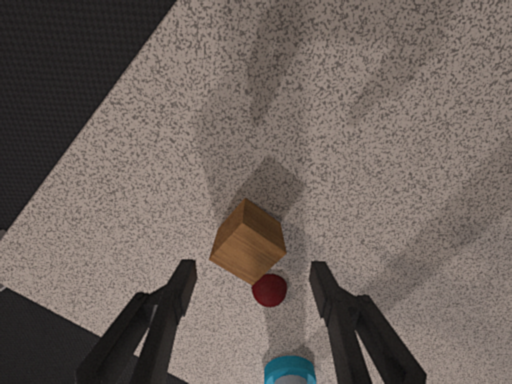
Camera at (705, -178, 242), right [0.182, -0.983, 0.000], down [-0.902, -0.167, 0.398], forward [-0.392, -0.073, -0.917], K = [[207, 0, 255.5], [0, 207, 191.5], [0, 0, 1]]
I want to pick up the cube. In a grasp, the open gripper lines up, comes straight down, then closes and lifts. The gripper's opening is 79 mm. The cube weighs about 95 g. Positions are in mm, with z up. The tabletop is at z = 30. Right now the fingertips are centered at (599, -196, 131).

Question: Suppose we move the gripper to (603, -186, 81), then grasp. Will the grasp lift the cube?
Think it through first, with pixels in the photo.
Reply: Open fingertips: (200, 223) and (287, 224)
Their height above the table: 51 mm
Way in: clear.
The fingers overlap it by 3 mm from their tips.
They meet a corner or a slope.
That's too steep for friction to hold.
Answer: No.

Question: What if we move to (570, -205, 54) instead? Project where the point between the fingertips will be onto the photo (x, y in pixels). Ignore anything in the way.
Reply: (257, 237)

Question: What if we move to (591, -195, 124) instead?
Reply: (249, 270)

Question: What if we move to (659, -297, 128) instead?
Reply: (426, 216)

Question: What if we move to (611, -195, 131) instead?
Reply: (254, 255)
